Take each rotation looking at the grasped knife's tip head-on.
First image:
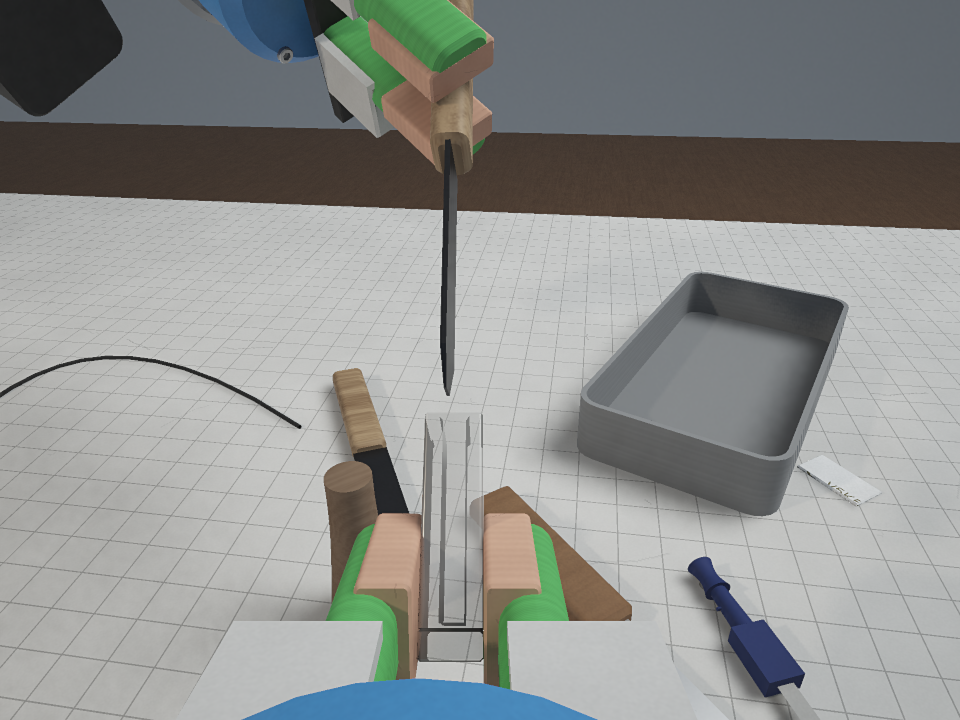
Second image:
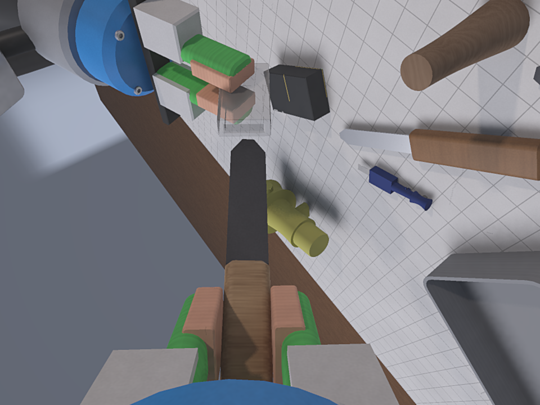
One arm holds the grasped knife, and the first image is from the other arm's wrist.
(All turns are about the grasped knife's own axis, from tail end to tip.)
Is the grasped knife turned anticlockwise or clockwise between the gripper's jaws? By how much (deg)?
anticlockwise, 5 deg
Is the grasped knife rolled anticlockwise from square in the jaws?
yes
